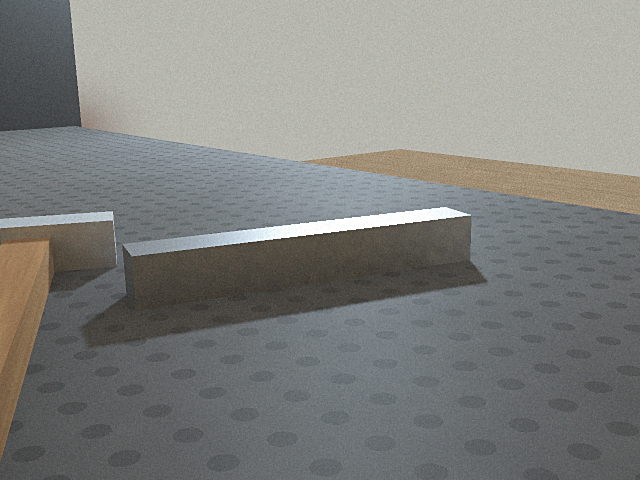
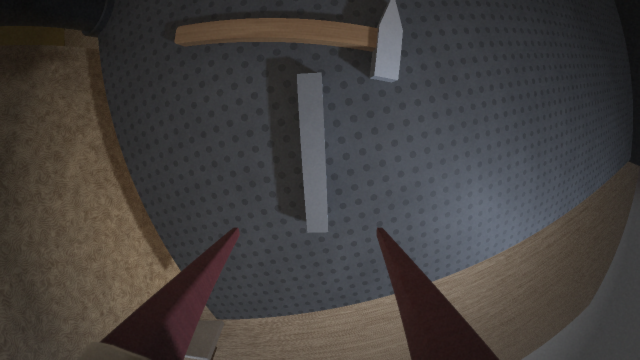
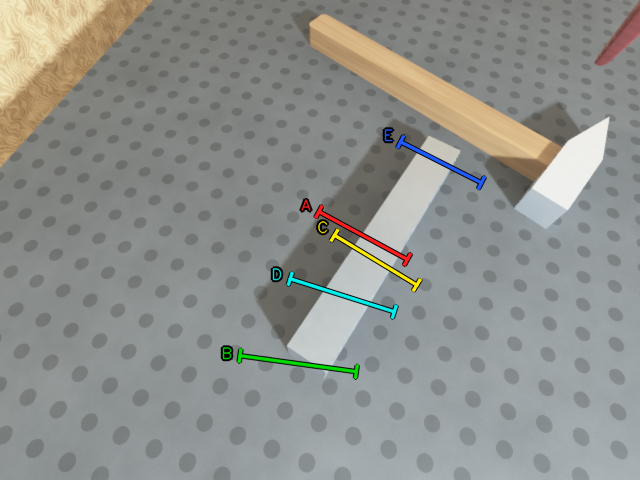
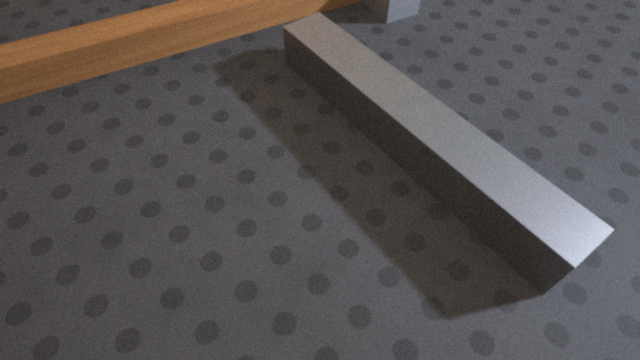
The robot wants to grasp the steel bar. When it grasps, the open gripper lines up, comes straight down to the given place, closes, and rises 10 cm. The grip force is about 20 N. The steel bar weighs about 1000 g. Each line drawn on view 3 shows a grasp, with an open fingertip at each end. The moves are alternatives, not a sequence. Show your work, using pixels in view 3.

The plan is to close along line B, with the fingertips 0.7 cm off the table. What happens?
Open fingertips: [240, 355] and [356, 371]
Way in: clear.
The fingers overlap it by 1.9 cm from their tips.
They meet a corner or a slope.
That's too steep for friction to hold.
Answer: It slips out as the fingers close.

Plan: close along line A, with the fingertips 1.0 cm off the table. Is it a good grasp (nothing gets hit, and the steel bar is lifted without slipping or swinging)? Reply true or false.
Open fingertips: [318, 211] and [407, 259]
Way in: clear.
The fingers overlap it by 1.6 cm from their tips.
Width at the pads: 2.6 cm
Once gripped, the pads press on it head-on.
Weight: about 1000 g
Center of mass: [382, 243], 0.0 cm horizontally from the middle of where it's gripped
The pads can hold that.
Answer: true
